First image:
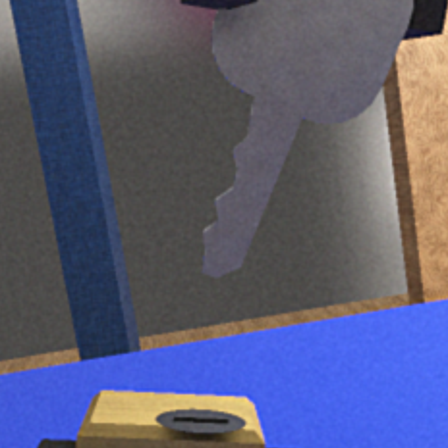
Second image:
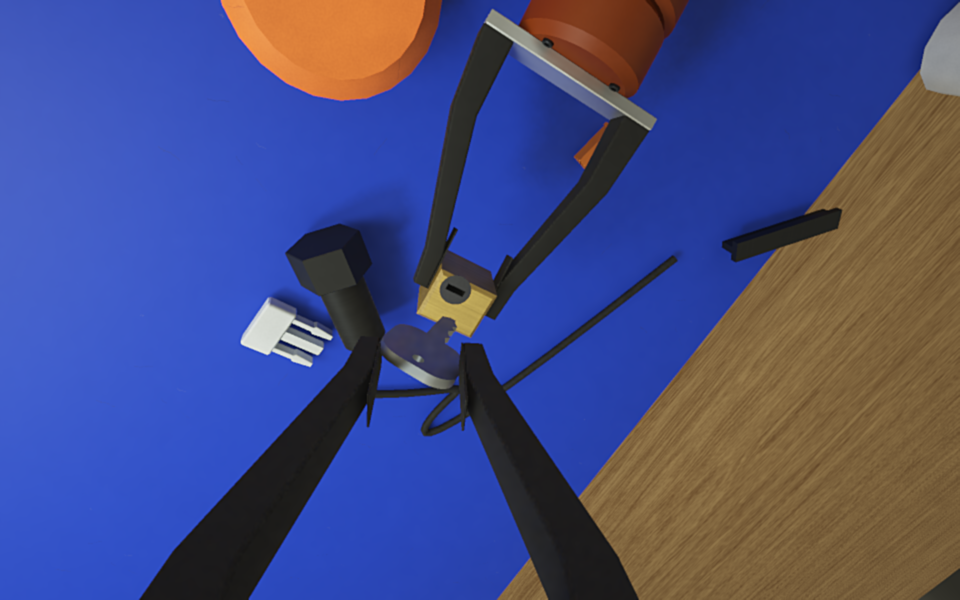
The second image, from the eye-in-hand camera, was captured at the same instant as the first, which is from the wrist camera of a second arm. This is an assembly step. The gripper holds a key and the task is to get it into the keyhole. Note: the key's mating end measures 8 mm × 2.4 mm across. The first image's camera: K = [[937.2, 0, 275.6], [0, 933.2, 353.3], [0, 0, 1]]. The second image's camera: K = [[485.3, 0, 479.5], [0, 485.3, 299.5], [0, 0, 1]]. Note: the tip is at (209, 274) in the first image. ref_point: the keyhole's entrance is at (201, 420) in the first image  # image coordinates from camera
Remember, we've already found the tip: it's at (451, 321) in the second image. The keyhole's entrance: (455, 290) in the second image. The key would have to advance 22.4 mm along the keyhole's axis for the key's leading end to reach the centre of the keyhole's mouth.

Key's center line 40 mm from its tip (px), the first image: (310, 23)
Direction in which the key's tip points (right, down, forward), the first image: [-0.38, 0.90, 0.21]
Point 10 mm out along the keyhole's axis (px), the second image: (456, 299)
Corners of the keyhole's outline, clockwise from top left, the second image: (448, 283), (465, 291), (462, 297), (445, 288)
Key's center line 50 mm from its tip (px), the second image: (414, 365)
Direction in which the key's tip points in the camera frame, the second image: [0.17, -0.22, 0.96]
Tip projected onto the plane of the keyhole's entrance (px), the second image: (450, 298)
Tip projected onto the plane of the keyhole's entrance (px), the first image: (200, 413)

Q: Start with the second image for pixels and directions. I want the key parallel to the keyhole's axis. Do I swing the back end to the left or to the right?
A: Right

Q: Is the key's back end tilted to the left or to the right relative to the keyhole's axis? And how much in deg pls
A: Left, 14 degrees

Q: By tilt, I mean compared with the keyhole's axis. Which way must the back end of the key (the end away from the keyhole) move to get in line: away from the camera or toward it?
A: Away from the camera

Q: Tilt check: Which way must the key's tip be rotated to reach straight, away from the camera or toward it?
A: The tip must be rotated 13° toward the camera.

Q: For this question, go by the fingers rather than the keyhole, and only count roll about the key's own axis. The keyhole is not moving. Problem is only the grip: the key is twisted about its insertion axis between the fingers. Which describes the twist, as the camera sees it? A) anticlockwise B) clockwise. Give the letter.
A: B

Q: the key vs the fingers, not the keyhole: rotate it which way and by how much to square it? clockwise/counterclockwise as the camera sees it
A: counterclockwise, 23°

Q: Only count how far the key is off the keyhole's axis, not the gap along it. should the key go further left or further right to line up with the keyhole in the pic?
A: further right

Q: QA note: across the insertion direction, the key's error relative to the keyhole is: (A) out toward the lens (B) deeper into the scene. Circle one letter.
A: B

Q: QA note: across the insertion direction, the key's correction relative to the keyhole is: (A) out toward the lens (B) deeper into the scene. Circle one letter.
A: A
